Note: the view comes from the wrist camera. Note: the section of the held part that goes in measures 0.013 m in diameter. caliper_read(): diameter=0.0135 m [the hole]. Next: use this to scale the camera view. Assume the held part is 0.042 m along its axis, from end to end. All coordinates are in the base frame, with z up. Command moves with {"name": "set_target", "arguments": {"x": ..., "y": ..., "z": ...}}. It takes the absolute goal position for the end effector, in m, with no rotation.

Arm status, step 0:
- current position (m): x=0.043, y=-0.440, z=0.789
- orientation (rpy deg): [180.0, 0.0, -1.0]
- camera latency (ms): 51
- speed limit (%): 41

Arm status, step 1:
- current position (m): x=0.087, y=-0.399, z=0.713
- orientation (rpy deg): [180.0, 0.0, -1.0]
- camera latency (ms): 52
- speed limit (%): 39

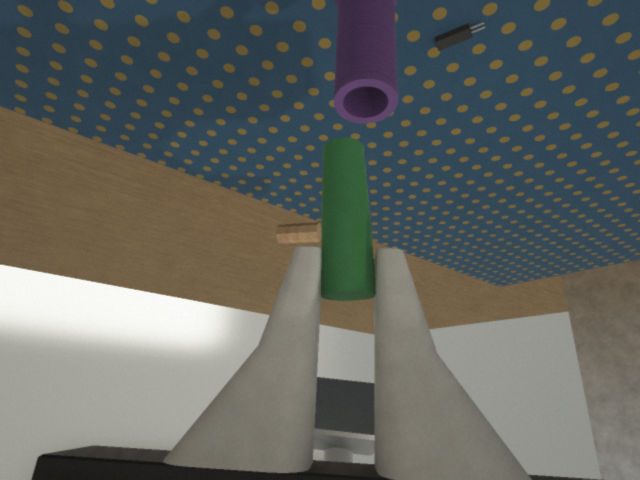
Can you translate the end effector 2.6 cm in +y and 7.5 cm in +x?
{"name": "set_target", "arguments": {"x": 0.162, "y": -0.373, "z": 0.713}}
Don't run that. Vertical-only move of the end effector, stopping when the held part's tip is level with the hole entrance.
{"name": "set_target", "arguments": {"x": 0.087, "y": -0.399, "z": 0.696}}
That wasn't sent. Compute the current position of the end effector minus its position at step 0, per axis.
x=0.044, y=0.041, z=-0.076
